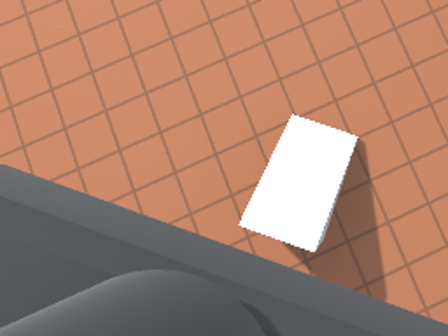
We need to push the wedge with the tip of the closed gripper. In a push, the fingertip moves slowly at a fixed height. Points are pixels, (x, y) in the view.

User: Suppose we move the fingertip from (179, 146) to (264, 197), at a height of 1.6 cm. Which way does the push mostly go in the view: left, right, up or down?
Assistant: right

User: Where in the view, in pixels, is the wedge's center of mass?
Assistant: (299, 191)

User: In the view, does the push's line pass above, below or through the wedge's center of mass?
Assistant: Below it

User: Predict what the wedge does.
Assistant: It slides, and turns counterclockwise by about 15° (seen from above).
